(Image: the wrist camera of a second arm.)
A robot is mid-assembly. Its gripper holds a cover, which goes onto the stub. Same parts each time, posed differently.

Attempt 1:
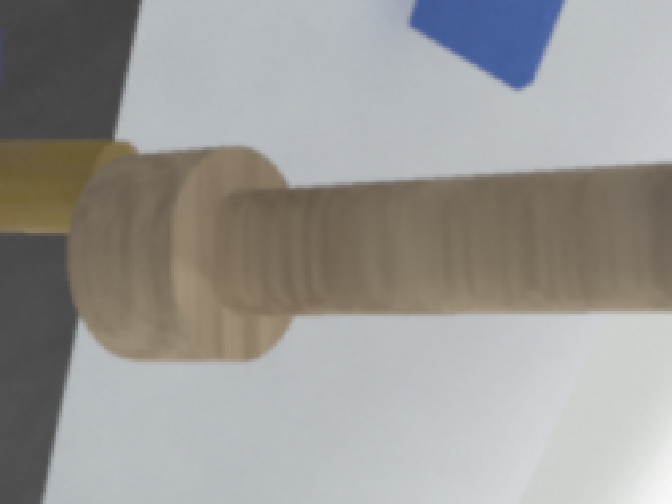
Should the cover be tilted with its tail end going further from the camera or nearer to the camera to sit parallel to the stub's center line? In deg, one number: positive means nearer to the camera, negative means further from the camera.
-6

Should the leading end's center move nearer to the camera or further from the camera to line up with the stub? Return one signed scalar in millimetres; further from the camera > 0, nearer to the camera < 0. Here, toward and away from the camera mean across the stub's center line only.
1

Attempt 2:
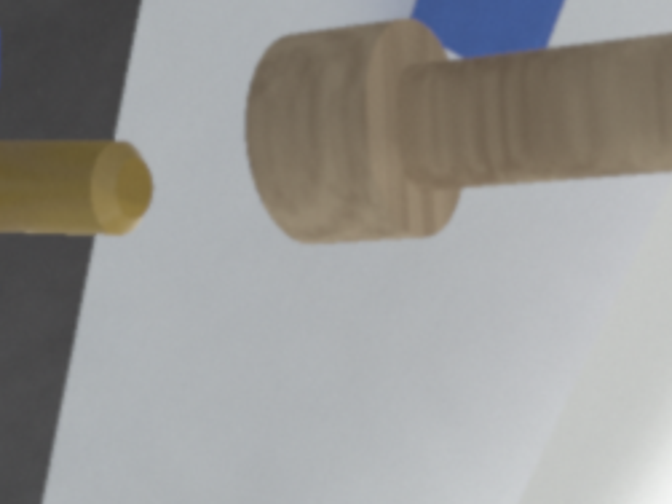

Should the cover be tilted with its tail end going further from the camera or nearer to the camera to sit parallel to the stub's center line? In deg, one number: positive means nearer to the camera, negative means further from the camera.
-3

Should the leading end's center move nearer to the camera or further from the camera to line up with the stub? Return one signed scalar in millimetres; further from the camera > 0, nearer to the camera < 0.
-3
